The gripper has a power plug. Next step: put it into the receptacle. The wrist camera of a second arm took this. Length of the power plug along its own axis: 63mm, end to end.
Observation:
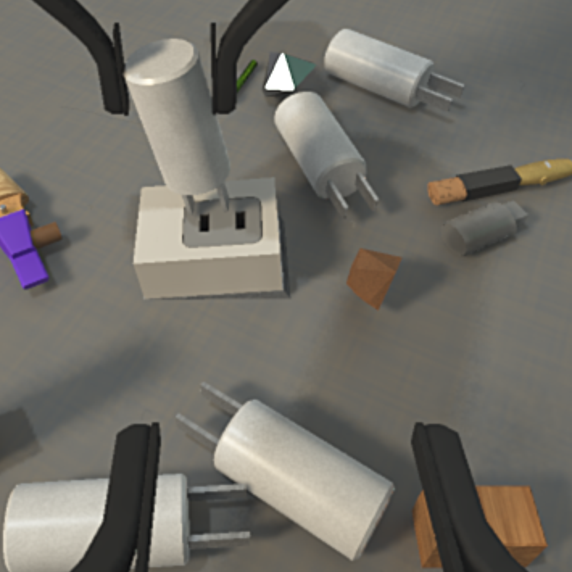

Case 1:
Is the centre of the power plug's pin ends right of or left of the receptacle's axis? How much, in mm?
left, 3.7 mm
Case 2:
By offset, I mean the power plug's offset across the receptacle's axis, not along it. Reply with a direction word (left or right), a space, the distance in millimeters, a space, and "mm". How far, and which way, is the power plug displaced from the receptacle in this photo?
left 3.7 mm
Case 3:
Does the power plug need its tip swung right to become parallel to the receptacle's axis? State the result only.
no
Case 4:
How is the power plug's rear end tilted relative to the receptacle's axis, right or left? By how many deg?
left, 6°
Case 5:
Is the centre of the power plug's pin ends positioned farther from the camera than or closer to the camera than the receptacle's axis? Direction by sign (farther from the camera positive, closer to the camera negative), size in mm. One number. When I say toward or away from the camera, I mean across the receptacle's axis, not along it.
5.0
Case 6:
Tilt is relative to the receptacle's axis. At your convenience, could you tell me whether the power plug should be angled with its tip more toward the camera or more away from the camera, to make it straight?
Away
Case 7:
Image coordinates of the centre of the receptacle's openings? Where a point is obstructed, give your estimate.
[222, 221]
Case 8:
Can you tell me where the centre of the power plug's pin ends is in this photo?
[209, 208]
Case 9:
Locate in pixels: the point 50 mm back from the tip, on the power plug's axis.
[171, 94]
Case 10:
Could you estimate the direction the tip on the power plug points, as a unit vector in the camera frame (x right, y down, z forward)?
[0.21, 0.67, 0.71]
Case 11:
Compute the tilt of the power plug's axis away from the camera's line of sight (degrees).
46°
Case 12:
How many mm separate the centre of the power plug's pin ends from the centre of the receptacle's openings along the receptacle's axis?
2.7 mm
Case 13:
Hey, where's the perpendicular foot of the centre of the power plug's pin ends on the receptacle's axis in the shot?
[221, 216]
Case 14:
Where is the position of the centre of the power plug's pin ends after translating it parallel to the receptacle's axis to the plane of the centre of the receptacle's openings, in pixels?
[210, 213]
